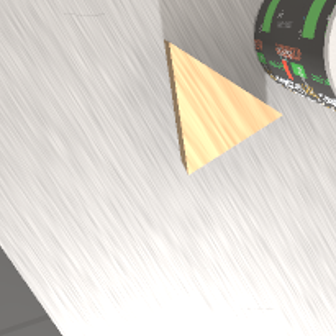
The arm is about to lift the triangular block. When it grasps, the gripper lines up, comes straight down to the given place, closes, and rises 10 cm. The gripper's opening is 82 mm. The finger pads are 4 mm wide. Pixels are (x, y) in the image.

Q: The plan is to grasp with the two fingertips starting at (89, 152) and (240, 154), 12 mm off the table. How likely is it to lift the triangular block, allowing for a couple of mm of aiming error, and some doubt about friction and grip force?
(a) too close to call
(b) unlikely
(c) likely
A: a
